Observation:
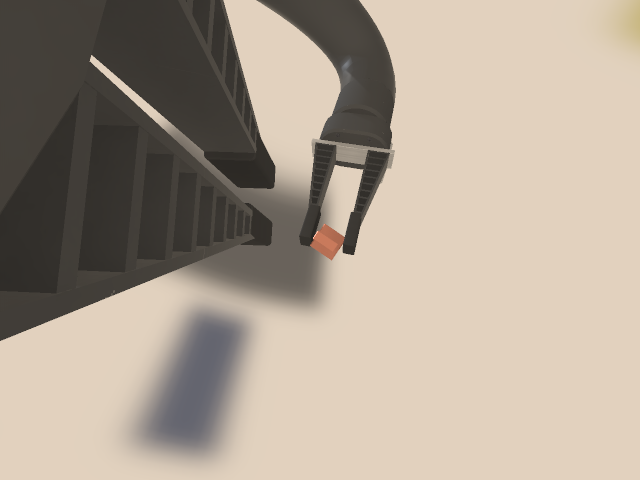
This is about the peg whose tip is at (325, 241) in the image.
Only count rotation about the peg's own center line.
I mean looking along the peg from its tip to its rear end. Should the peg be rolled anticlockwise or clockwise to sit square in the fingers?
anticlockwise
